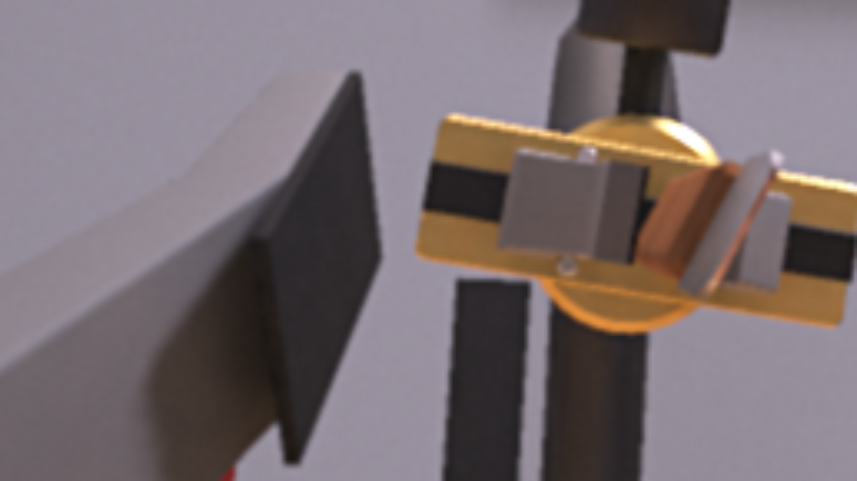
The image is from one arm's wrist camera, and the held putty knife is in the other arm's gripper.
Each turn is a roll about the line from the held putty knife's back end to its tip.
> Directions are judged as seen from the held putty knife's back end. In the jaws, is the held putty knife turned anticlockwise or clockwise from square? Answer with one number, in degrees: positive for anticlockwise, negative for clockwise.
+19

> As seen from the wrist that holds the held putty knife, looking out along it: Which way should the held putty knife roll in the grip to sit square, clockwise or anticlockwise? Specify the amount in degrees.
Clockwise, 19 degrees

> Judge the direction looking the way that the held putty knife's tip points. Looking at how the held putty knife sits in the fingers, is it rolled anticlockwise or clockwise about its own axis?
Anticlockwise

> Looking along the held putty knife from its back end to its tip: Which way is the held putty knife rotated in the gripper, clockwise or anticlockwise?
Anticlockwise
